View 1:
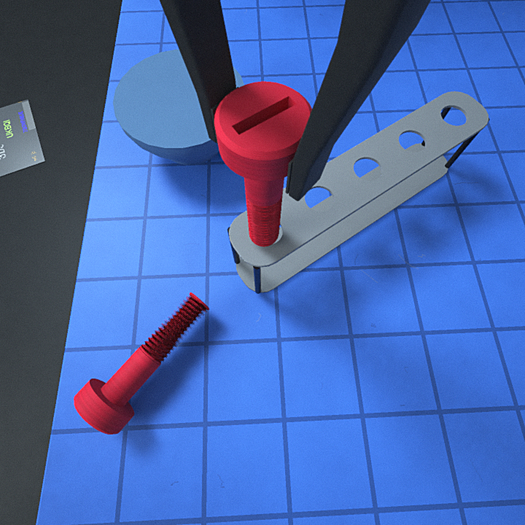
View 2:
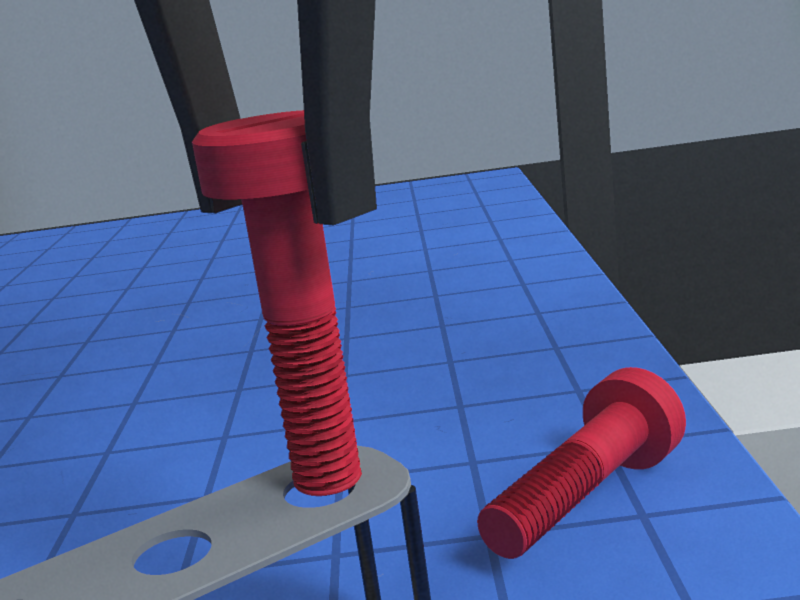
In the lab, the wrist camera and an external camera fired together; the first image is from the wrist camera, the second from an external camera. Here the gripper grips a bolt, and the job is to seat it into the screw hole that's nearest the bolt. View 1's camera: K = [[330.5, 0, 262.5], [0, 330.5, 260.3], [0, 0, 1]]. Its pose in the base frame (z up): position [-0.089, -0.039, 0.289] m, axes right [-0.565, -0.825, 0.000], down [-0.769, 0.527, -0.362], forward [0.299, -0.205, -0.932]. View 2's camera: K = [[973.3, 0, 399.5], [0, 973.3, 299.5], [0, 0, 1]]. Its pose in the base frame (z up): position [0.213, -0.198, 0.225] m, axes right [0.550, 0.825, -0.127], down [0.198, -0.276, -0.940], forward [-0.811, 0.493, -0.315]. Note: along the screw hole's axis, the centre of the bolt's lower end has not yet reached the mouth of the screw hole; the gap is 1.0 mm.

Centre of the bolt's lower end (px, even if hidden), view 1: (263, 233)
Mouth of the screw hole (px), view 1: (267, 230)
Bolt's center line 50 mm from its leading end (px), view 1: (264, 191)
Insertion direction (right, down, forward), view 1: [0.00, 0.36, 0.93]
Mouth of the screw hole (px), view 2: (319, 488)
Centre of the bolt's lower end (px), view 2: (327, 479)
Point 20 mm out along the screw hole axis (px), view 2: (308, 423)
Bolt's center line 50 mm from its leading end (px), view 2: (299, 313)
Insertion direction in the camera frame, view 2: [0.13, 0.94, 0.32]
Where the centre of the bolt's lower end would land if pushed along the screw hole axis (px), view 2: (328, 482)
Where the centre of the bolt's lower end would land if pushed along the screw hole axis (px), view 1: (263, 234)

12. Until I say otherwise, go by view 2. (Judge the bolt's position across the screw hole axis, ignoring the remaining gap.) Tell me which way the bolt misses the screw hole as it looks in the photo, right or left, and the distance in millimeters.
Right, 2.7 millimeters

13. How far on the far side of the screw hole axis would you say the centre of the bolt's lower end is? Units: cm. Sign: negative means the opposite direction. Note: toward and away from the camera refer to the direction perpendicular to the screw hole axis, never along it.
0.22
